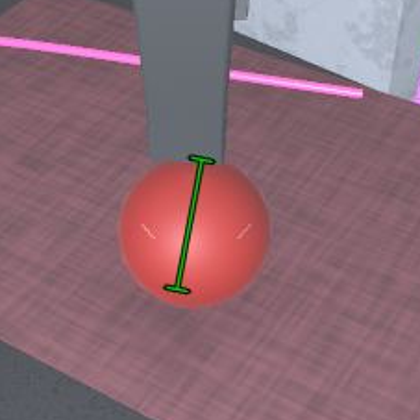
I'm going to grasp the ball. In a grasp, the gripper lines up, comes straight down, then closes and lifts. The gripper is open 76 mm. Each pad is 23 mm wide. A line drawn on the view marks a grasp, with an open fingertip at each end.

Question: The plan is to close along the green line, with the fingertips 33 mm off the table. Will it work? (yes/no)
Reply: yes
